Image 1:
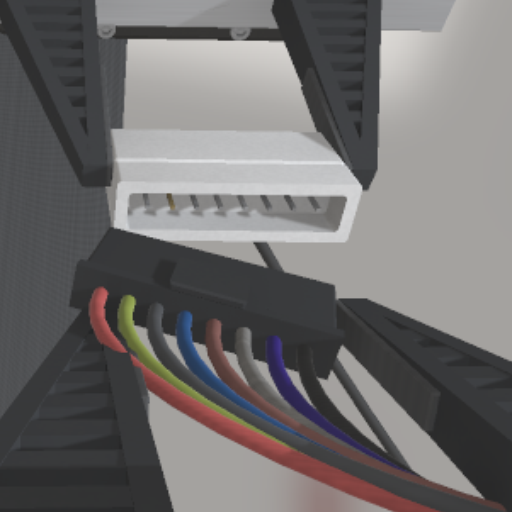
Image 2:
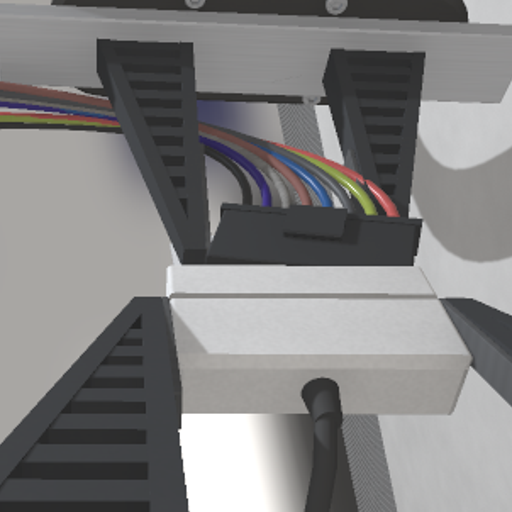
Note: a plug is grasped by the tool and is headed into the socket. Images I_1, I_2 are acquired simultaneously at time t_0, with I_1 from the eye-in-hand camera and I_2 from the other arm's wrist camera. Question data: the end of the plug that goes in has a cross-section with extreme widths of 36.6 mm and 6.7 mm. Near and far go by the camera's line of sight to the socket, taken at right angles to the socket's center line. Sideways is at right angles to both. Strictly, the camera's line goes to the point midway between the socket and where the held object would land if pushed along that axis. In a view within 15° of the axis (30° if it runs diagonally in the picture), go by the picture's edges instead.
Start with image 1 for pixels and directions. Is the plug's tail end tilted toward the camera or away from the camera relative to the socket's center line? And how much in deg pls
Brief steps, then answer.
Leading end at x=214, y=272
10 mm back along its center line: x=206, y=299
If it were straight, that would be at x=226, y=308
The difference has a component of 13.2 px toward the camera
At about 5.3 px/mm, that's 13.2 / 5.3 = 2.5 mm
Its tail end leans asin(2.5 / 10) = 14° that way, so its leading end points away from the camera
So: Toward, 14°
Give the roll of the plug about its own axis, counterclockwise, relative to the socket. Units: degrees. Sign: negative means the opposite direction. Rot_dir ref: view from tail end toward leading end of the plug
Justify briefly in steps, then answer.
Across its leading end, its midline runs from x=105, y=243 to x=329, y=303
Matched to the socket, that would run from x=104, y=254 to x=332, y=292
So it's rolled about 6° clockwise
So: -6
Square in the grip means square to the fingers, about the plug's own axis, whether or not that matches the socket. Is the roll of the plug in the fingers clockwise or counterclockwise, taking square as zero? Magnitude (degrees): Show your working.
Across its leading end, its midline runs from x=105, y=243 to x=329, y=303
Square in the fingers, that would run from x=103, y=259 to x=334, y=286
So it's rolled about 9° clockwise
So: Clockwise, 9°
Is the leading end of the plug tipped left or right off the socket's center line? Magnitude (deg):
Right, 13°
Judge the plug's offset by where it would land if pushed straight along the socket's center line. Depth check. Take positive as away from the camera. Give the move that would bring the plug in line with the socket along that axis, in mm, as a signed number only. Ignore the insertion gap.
-1.9
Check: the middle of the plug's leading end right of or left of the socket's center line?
Left
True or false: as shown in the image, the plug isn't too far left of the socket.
False
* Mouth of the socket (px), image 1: x=235, y=212
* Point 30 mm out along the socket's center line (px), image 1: x=280, y=316
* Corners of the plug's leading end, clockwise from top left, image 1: x=109, y=225, x=336, y=284, x=322, y=321, x=102, y=261
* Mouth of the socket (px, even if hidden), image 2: x=290, y=294
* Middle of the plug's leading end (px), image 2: x=304, y=279
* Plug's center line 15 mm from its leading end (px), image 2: x=316, y=231
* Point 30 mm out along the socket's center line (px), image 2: x=264, y=208
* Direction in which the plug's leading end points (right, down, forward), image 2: [-0.31, 0.66, -0.68]
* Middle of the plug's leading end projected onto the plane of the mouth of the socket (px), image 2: x=316, y=317
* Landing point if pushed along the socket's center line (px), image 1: x=201, y=236
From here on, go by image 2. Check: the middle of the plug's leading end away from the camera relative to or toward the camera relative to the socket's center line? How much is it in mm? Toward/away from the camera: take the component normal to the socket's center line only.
Away, 6.2 mm
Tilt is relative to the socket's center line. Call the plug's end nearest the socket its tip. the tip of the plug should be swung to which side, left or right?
right
